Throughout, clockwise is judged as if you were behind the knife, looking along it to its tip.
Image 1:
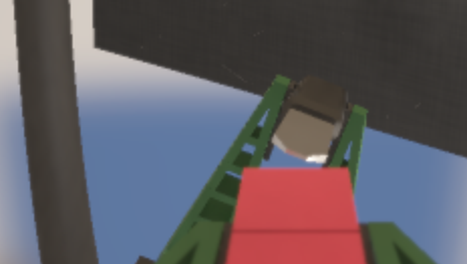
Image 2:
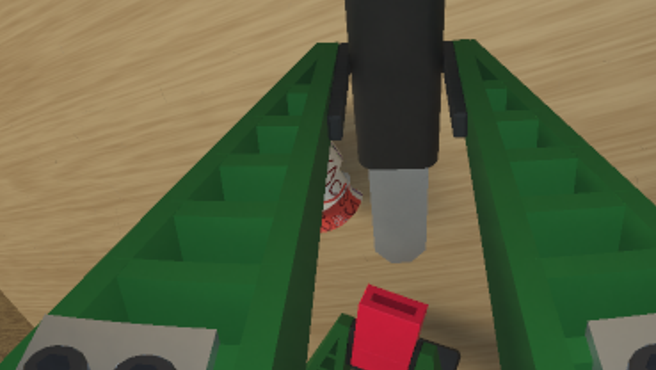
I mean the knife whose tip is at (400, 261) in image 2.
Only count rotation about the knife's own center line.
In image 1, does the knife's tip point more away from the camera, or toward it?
toward
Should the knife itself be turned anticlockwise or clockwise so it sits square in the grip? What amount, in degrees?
0°
